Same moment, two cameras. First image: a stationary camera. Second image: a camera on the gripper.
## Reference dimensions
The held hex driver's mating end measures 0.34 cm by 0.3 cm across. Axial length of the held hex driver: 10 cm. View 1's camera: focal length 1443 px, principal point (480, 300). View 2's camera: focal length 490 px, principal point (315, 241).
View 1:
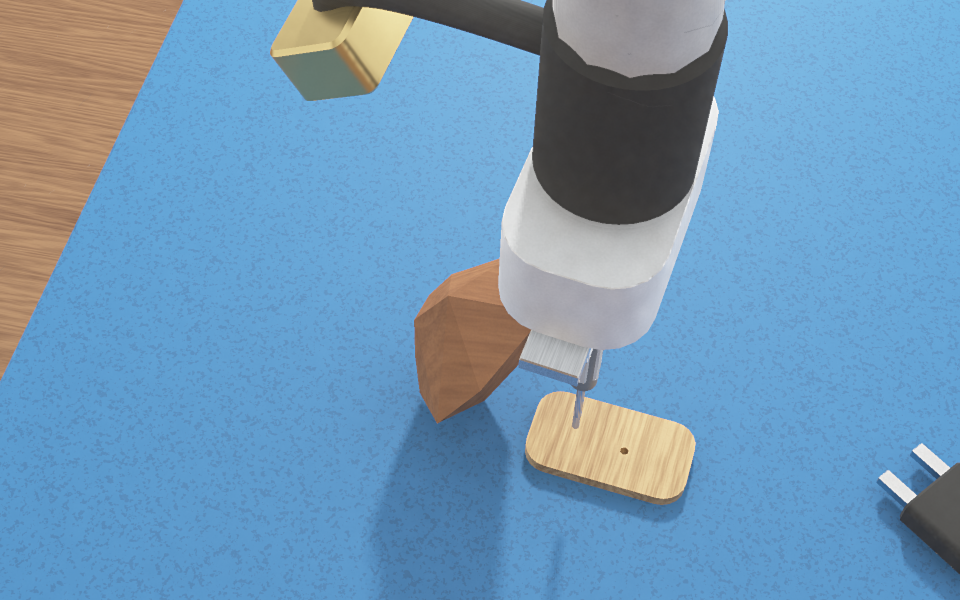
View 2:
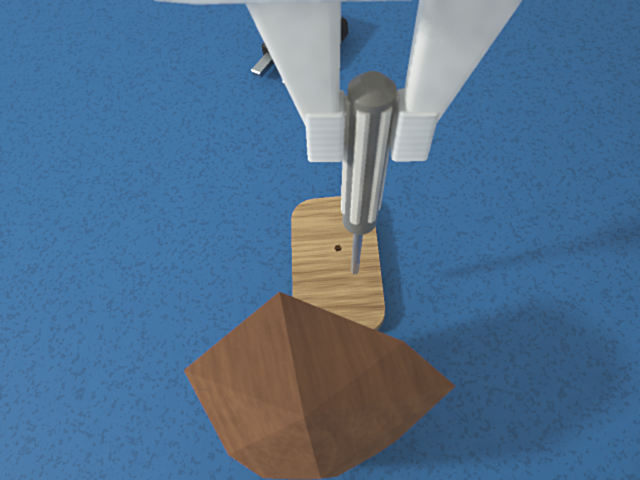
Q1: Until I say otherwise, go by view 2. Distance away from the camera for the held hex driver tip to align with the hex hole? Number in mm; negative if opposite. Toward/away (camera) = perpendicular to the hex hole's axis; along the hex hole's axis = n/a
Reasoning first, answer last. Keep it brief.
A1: View 2: lower end at (354, 271), hex hole at (338, 247)
View 1: lower end at (575, 425), hex hole at (624, 451)
Let g be the gap along the axis, d the offset away from view 2's camera, and s the offset to the right in view 2
s ≈ 5.9 mm
In view 2 it looks -10.4 mm out along the axis: 0.48 g + 0.88 d - 0.02 s = -10.4
In view 1 it looks 5.5 mm out along the axis: 0.54 g - 0.02 d - 0.84 s = 5.5
Solving: g = 18.6 mm, d = -21.8 mm
Answer: 21.8
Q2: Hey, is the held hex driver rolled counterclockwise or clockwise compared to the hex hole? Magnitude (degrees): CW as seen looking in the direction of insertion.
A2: Hard to tell from this view: probably between 9 deg clockwise and 23 deg counterclockwise. I'd look again from closer, or from another side.
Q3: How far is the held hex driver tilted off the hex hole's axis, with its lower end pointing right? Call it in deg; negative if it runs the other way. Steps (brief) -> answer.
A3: Lower end at (354, 271)
50 mm back along its center line: (361, 201)
If it were straight, that would be at (348, 203)
The difference has a component of 12.6 px right
At about 3.15 px/mm, that's 12.6 / 3.15 = 4.0 mm
Its top leans asin(4.0 / 50) = 5° that way, so its lower end points left
Answer: -5
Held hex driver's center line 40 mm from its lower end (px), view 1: (583, 377)
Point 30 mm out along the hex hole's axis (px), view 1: (633, 412)
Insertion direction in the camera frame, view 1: [-0.04, 0.61, 0.79]
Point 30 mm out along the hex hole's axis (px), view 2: (333, 212)
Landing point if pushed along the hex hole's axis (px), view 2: (356, 290)
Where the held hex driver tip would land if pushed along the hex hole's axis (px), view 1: (571, 449)
